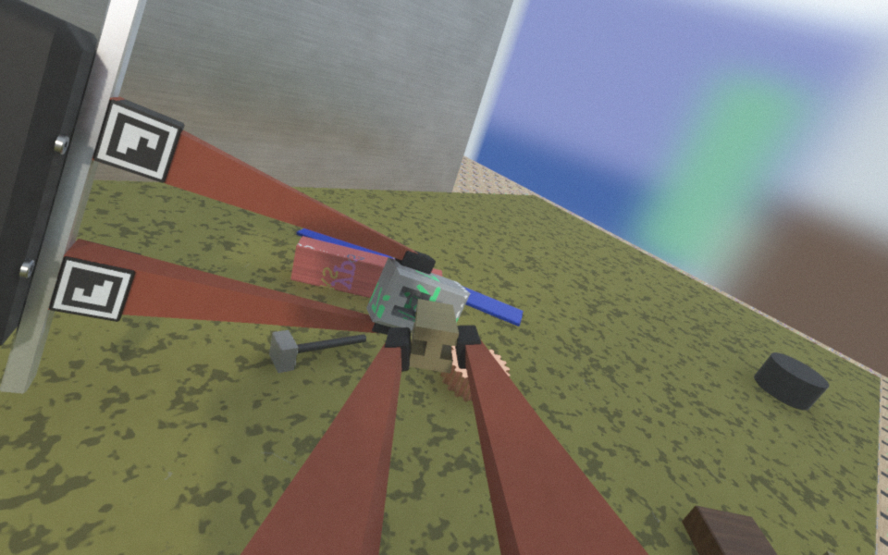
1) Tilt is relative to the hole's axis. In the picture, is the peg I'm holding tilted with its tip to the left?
No
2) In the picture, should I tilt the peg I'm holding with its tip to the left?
Yes
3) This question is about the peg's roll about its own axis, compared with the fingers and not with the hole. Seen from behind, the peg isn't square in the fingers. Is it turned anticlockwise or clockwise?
clockwise
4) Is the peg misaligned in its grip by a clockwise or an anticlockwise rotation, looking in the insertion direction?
Clockwise
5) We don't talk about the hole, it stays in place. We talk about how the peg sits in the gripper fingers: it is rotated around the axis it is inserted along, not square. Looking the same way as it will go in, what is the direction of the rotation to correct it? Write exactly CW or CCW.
CCW
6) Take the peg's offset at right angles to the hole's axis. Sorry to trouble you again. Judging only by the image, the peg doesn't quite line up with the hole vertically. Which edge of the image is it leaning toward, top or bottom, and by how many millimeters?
Top, 3.8 mm
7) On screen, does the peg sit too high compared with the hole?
Yes
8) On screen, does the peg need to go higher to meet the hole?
No
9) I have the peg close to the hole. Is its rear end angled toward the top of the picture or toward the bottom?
Top
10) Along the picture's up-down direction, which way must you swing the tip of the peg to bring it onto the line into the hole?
Upward
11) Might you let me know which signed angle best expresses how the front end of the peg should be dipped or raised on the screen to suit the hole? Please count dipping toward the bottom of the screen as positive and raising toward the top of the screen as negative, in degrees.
-7.3°
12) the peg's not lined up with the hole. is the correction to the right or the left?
to the left
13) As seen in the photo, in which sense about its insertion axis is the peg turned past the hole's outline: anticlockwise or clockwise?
anticlockwise
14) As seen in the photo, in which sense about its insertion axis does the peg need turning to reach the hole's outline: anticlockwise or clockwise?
clockwise
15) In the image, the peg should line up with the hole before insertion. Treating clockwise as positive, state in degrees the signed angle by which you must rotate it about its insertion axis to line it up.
+13.4°
